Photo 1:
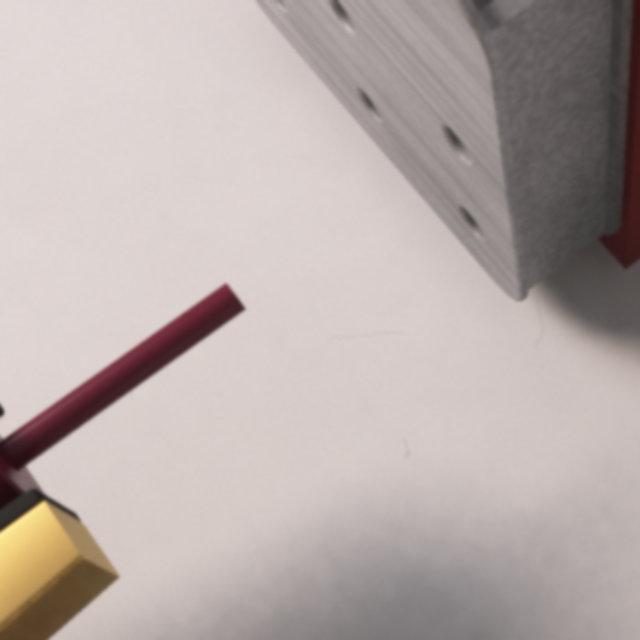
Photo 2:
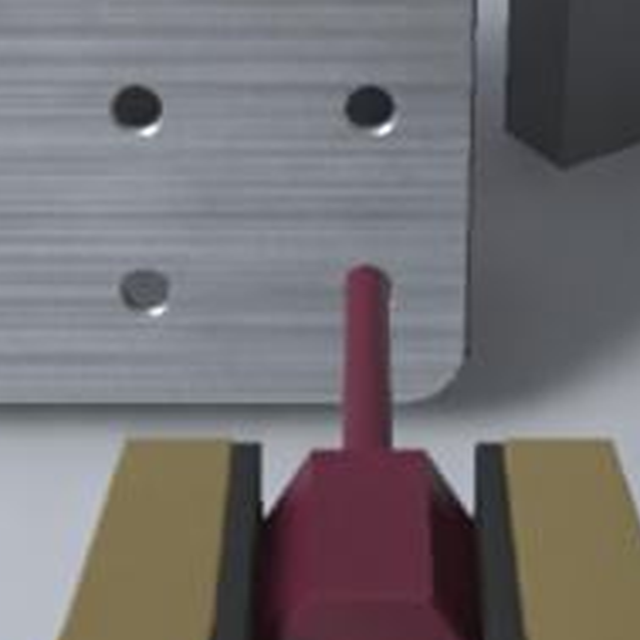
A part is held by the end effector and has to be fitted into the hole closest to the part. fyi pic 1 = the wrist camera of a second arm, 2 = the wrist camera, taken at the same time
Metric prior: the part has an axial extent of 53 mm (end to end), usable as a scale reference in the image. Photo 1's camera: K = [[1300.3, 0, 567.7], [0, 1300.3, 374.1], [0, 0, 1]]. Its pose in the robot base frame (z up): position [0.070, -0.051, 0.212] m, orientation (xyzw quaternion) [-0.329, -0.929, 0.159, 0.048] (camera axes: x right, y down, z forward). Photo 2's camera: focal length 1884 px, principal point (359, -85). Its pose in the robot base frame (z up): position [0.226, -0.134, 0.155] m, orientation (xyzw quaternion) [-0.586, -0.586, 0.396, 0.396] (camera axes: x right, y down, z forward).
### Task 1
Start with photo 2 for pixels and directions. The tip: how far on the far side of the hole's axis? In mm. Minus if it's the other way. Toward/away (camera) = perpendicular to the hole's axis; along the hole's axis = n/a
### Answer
0.0
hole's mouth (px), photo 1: (456, 145)
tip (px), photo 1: (236, 295)
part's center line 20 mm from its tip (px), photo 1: (111, 384)
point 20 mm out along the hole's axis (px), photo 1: (341, 226)
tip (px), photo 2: (366, 284)
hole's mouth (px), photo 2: (370, 110)
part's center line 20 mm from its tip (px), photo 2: (367, 406)
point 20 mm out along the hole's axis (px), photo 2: (371, 196)
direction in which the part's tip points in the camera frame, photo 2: [0.00, -0.37, 0.93]
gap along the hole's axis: 37.1 mm
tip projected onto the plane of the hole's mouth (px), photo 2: (365, 110)
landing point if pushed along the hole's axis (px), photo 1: (454, 142)
